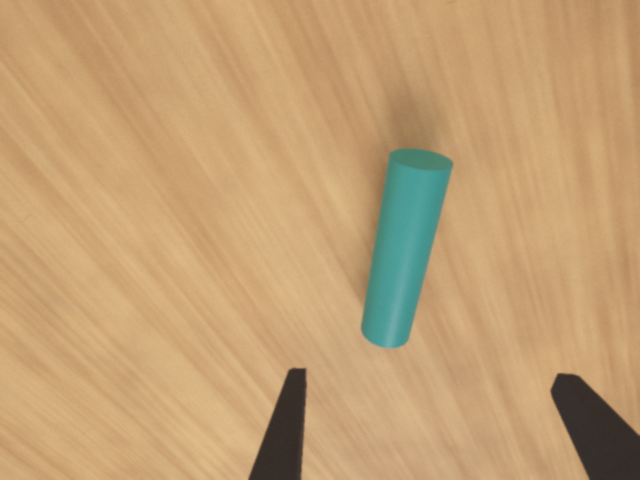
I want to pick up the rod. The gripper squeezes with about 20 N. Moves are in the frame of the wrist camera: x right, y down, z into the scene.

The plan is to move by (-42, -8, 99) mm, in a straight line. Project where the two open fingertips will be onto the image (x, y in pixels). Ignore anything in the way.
(232, 296) and (359, 298)

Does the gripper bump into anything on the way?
Yes
